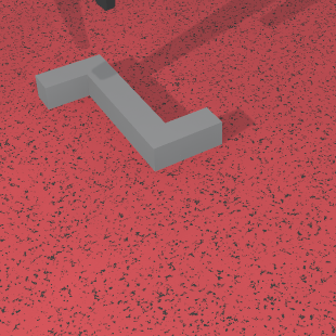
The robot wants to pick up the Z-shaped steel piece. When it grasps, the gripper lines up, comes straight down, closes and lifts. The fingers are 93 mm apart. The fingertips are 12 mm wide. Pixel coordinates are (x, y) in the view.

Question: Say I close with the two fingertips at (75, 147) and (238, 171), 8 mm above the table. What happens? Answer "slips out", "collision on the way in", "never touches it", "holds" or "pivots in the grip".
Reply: slips out
